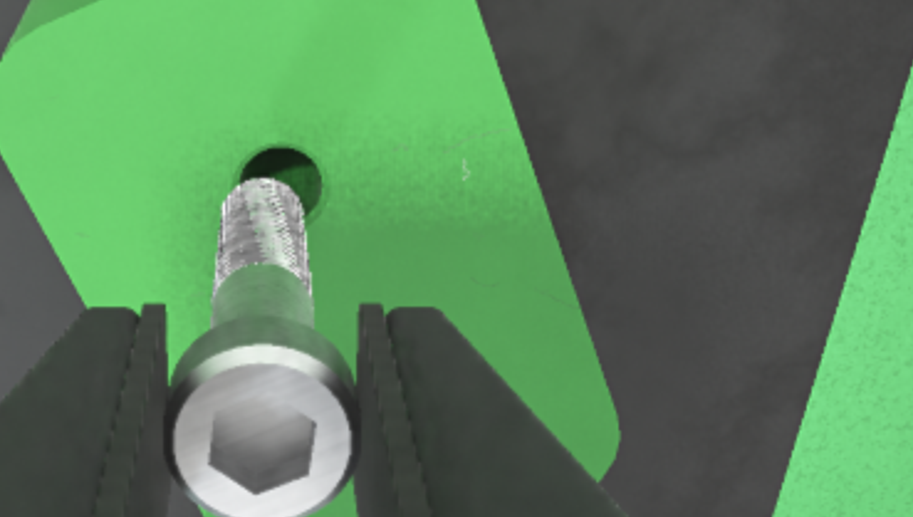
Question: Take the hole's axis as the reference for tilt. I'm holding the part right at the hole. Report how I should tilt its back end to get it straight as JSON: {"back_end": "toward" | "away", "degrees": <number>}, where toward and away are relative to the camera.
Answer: {"back_end": "away", "degrees": 8}

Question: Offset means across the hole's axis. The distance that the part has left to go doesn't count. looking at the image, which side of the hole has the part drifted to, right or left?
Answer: left
